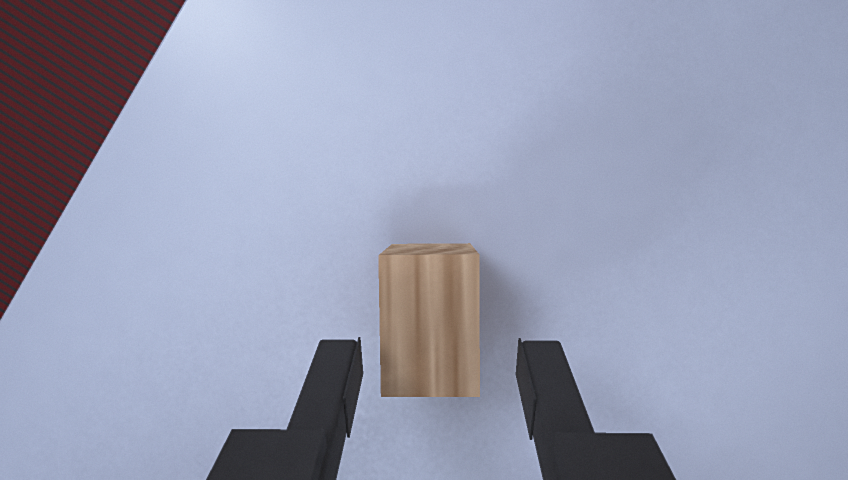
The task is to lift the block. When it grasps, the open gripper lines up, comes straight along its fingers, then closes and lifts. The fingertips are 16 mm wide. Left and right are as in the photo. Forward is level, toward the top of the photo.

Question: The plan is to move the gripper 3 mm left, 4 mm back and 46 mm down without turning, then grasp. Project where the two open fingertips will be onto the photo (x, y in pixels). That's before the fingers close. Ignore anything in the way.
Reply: (371, 331) and (492, 332)

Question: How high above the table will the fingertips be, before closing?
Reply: 12 mm

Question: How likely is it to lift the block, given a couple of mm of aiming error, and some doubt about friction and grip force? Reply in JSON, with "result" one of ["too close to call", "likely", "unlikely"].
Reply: {"result": "likely"}
